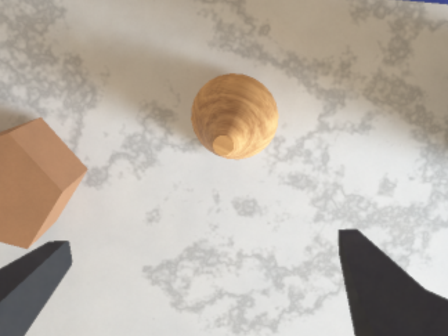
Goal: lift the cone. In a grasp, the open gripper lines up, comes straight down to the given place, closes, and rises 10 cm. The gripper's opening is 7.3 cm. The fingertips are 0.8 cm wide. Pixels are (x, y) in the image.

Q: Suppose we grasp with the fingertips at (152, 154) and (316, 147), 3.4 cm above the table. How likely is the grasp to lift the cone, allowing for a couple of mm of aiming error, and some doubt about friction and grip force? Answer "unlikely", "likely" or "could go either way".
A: could go either way
